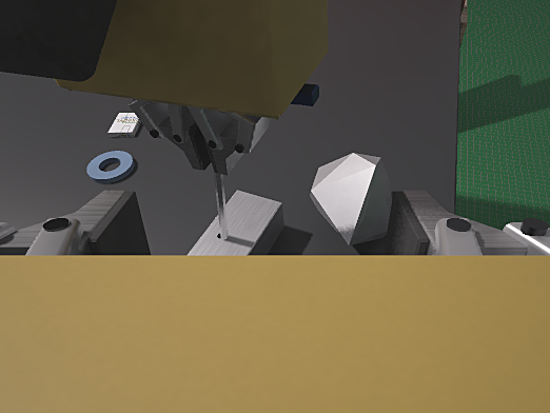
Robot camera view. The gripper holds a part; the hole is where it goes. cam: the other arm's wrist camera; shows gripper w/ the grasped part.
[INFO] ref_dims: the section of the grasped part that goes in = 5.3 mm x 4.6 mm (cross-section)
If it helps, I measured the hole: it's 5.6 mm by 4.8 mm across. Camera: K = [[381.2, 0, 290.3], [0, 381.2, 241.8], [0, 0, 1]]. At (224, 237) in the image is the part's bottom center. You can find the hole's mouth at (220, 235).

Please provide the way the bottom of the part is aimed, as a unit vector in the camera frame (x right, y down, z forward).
[-0.07, 0.62, 0.78]

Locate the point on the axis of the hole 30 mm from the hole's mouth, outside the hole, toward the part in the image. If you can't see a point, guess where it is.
(212, 205)

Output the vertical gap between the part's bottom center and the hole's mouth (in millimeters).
0.4 mm

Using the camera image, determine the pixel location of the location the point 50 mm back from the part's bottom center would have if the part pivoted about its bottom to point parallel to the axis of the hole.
(210, 183)

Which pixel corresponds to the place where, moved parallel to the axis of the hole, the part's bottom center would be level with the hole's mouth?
(224, 237)

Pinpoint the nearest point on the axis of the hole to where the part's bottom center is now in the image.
(220, 235)

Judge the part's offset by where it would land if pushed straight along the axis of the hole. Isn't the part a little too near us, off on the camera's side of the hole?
Yes

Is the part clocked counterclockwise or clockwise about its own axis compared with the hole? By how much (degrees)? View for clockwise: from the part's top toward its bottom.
Hard to tell from this view: somewhere between 37° clockwise and 7° counterclockwise. A closer look or another angle would help.

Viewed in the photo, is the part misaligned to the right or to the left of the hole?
Right

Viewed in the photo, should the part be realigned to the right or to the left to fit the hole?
Left

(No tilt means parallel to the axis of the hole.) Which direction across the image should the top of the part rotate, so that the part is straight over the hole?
Left

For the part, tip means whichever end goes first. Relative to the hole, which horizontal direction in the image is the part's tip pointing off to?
Left

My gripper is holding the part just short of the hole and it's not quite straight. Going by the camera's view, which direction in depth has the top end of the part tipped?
Toward the camera

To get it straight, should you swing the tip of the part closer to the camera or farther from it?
closer

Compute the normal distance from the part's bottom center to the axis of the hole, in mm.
3.5 mm
